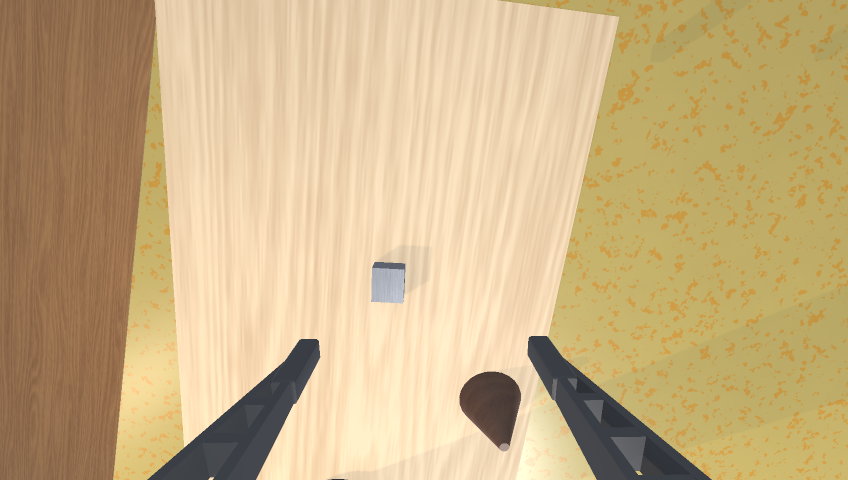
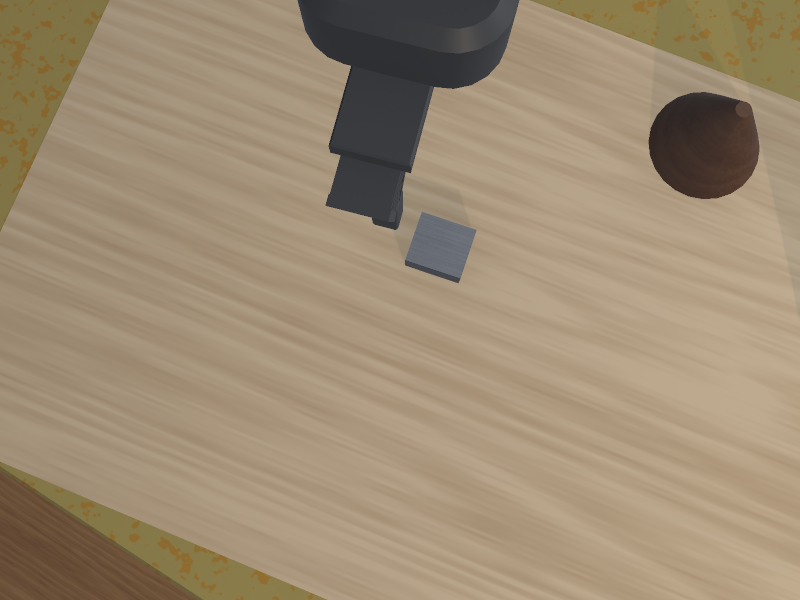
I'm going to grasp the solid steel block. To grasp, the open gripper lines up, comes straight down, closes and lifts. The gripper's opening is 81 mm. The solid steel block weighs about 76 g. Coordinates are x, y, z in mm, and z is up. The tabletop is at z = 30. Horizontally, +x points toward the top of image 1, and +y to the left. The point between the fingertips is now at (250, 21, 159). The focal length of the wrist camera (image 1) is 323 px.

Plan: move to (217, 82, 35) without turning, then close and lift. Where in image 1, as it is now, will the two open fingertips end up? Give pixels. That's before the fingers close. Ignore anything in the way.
(292, 298) and (396, 296)

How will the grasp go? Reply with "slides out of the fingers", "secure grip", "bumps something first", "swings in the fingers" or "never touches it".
bumps something first

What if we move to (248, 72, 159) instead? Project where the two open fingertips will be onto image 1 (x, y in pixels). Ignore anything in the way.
(188, 352) and (396, 349)

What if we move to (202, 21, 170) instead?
(320, 475) and (527, 472)

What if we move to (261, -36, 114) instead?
(454, 279) and (611, 277)

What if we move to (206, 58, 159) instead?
(238, 442) and (431, 439)

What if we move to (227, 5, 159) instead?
(361, 398) and (560, 395)

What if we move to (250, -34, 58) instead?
(443, 267) and (560, 266)

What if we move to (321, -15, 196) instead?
(403, 161) and (756, 157)

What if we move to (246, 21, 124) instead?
(341, 317) and (504, 315)
